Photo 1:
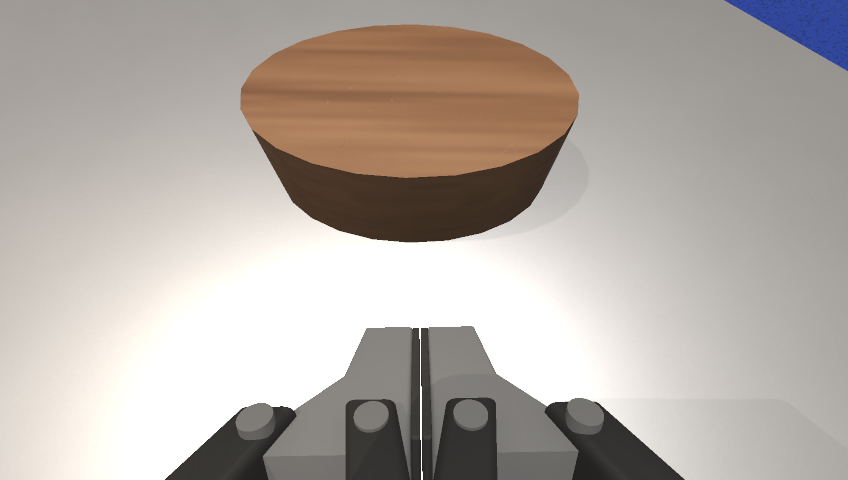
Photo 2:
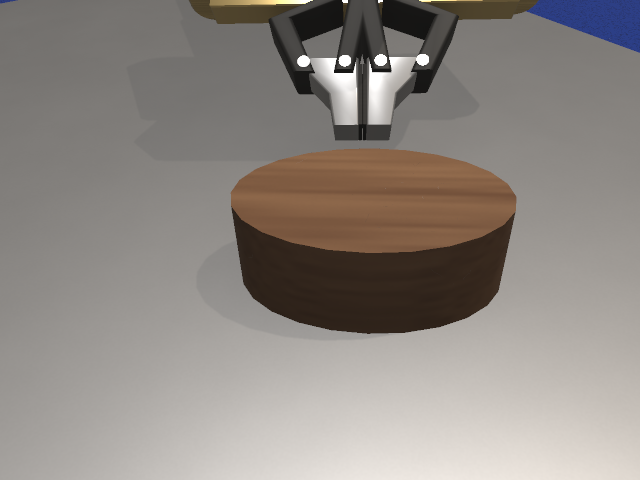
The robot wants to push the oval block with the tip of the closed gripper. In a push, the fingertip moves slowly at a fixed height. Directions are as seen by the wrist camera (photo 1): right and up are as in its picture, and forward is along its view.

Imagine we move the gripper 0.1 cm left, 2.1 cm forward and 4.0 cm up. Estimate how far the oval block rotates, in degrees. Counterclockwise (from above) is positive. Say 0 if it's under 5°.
0

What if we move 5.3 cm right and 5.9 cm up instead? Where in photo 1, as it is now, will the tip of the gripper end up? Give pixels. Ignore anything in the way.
[686, 61]

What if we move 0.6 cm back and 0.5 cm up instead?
[420, 344]

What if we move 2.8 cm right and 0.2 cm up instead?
[564, 350]
